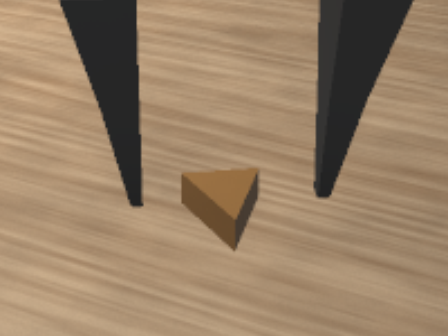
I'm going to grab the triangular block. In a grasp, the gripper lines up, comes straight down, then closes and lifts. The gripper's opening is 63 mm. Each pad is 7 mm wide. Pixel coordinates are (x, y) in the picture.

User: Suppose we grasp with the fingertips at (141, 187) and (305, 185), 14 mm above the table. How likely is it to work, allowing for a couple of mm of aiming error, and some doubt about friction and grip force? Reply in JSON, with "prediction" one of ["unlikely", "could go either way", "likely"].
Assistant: {"prediction": "could go either way"}
